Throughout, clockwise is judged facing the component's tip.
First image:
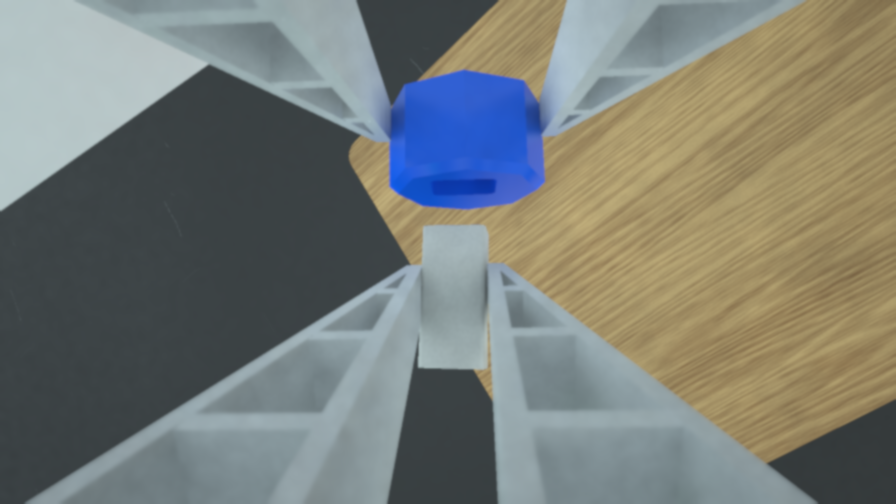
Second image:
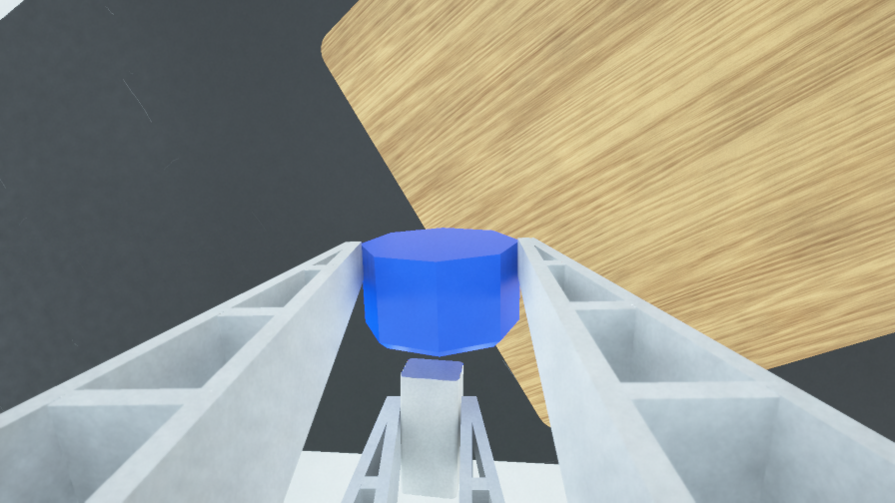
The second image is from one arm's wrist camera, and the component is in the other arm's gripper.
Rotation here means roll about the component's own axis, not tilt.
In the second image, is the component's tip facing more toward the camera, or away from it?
toward

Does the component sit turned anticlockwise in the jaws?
no
